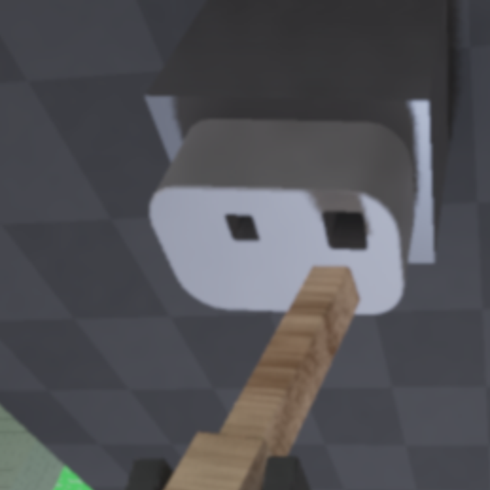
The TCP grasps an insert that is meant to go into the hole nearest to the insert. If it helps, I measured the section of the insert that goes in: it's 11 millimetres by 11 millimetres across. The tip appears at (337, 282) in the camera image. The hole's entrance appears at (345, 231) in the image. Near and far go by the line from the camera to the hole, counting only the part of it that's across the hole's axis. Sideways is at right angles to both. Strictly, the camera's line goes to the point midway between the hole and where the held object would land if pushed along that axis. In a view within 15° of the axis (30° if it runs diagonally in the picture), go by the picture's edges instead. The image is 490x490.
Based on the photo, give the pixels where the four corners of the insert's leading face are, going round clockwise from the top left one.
(314, 266), (349, 266), (359, 298), (326, 297)

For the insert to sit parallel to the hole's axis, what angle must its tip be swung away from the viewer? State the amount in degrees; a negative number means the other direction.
3

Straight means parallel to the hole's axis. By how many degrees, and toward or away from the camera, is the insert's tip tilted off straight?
3 degrees, toward the camera.

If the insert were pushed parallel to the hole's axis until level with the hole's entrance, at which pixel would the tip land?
(347, 241)

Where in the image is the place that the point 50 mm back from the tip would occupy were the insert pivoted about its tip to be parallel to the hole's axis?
(299, 434)

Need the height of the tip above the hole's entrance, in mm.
17 mm

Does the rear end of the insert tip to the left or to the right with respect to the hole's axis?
left

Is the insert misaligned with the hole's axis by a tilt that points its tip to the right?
yes

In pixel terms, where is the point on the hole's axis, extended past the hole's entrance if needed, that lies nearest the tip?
(334, 272)

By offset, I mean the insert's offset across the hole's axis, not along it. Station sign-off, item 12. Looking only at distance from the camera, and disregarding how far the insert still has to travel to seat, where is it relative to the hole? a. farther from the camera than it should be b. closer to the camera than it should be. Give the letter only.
a

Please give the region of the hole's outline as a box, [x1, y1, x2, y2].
[320, 210, 369, 250]

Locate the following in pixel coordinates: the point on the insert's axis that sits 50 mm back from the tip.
(261, 429)
